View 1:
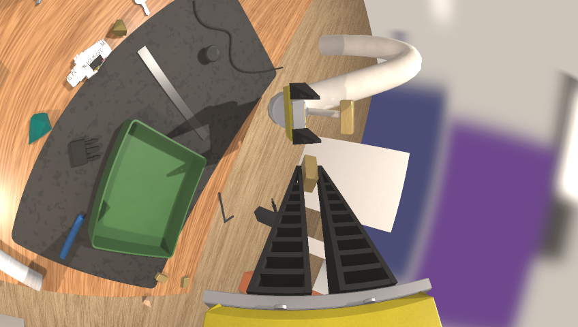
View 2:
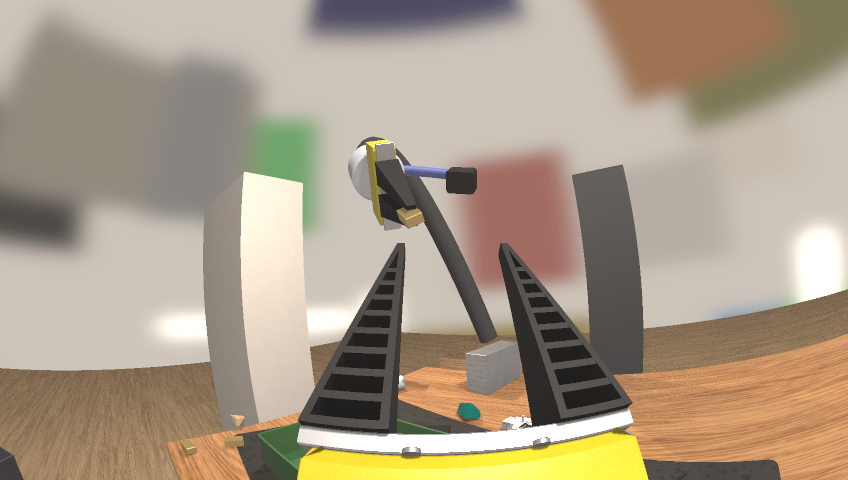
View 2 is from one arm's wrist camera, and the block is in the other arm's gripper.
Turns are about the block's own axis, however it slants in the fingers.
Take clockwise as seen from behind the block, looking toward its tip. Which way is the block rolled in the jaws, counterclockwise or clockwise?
clockwise
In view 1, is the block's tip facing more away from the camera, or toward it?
away
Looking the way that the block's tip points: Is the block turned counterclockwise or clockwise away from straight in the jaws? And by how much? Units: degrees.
14° clockwise
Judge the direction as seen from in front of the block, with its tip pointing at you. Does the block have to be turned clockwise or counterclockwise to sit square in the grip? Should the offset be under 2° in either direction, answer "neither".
clockwise
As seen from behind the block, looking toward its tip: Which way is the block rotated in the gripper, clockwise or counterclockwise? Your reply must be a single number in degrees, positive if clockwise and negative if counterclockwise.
14
